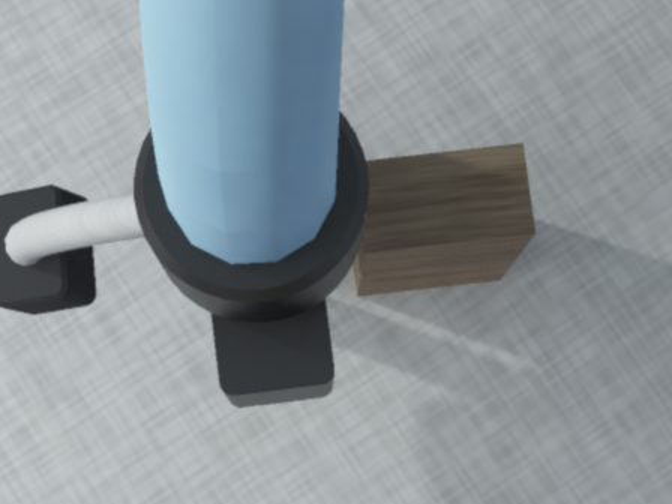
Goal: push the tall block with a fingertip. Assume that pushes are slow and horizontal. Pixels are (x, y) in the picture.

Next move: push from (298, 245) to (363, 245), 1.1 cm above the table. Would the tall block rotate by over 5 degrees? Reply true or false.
false
